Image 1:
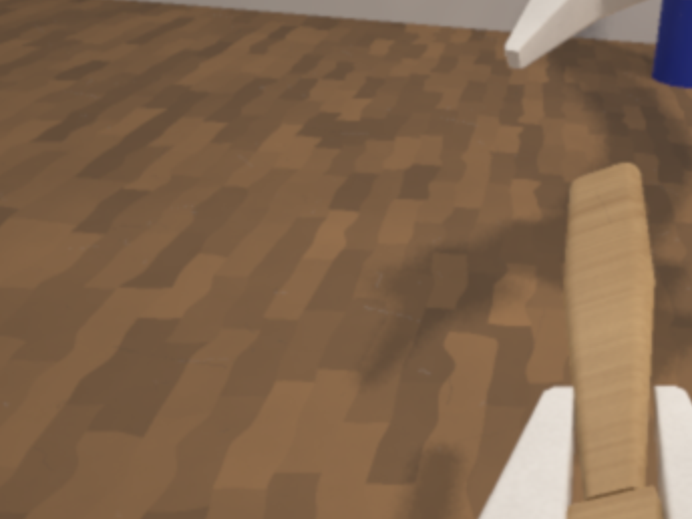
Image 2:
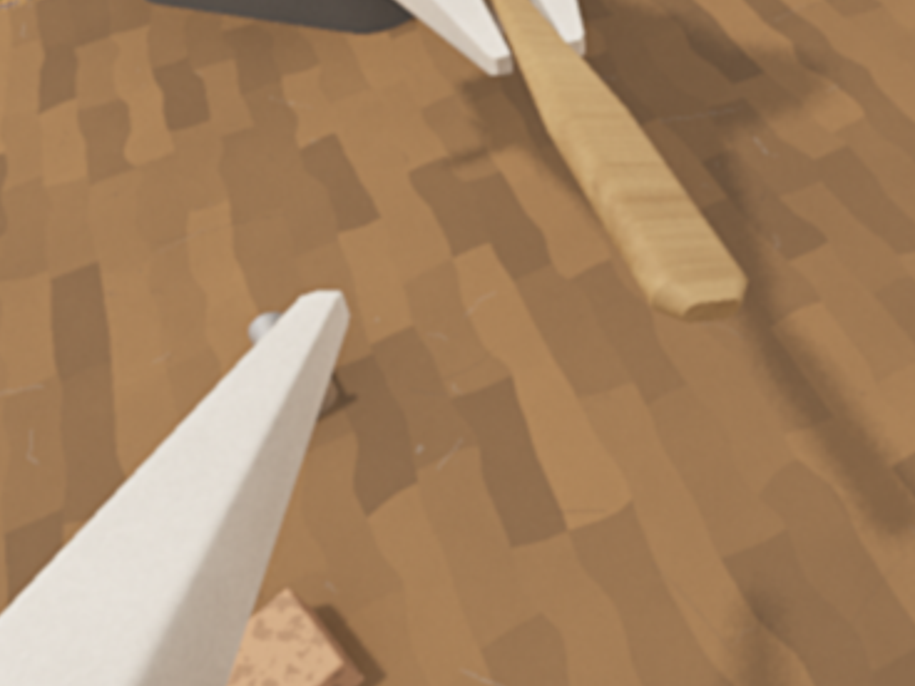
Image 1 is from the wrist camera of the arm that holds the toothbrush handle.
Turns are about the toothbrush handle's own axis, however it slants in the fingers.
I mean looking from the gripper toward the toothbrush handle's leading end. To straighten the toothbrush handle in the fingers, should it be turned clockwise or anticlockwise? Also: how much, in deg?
Clockwise, 18°
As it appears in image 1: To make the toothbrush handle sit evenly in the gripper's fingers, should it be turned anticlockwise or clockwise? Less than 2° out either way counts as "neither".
Clockwise
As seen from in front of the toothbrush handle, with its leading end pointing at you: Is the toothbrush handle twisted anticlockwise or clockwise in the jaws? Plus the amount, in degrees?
Clockwise, 18°
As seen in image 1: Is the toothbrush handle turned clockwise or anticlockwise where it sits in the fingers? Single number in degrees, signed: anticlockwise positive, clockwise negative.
18
